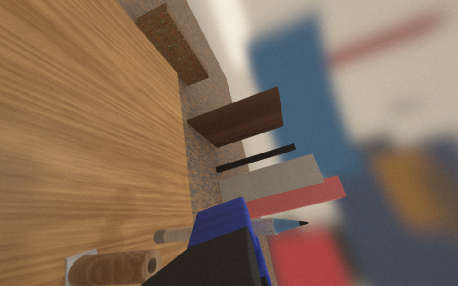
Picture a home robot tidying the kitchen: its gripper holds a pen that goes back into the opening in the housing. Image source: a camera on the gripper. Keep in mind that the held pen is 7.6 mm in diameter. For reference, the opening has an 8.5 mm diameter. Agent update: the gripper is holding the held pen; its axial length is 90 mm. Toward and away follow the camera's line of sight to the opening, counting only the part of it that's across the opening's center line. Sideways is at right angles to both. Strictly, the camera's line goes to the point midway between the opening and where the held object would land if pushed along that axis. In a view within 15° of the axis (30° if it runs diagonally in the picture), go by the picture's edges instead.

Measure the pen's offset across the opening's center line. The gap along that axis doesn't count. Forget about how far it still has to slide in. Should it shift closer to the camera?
No

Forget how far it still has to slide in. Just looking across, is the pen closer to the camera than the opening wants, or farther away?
closer

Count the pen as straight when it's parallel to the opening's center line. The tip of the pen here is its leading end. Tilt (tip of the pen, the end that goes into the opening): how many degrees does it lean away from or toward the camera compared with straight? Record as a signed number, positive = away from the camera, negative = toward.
9.1°

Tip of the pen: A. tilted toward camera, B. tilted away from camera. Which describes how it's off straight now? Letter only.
B

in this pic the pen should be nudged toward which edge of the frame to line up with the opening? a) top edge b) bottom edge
b

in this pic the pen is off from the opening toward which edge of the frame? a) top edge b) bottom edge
a
